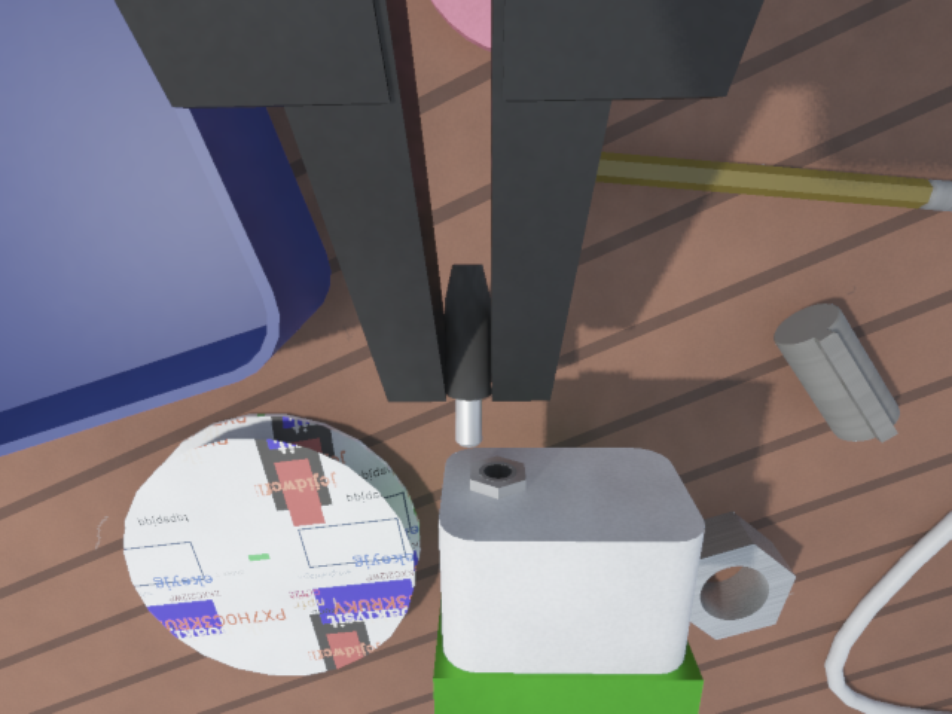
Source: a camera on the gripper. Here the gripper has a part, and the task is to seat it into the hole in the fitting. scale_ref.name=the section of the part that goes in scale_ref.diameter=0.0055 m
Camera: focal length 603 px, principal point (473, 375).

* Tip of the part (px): (469, 444)
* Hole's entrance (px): (497, 471)
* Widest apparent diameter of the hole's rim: 28 px
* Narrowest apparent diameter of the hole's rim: 15 px
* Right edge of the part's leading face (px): (478, 444)
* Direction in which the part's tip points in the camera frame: [0.01, 0.97, 0.23]
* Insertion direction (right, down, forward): [0.01, 0.93, 0.37]
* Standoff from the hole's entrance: 0.0017 m
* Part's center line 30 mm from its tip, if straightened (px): (467, 306)
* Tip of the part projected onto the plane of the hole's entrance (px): (469, 451)
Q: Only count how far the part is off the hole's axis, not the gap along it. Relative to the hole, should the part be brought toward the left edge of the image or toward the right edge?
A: It should be brought toward the right edge.
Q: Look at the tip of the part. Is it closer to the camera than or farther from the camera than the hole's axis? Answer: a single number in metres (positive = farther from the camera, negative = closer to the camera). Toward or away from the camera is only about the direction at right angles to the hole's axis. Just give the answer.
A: 0.0082
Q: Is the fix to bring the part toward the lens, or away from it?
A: Toward the lens, 8.2 mm.
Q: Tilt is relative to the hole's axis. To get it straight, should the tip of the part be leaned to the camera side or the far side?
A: Lean it 8° to the far side.
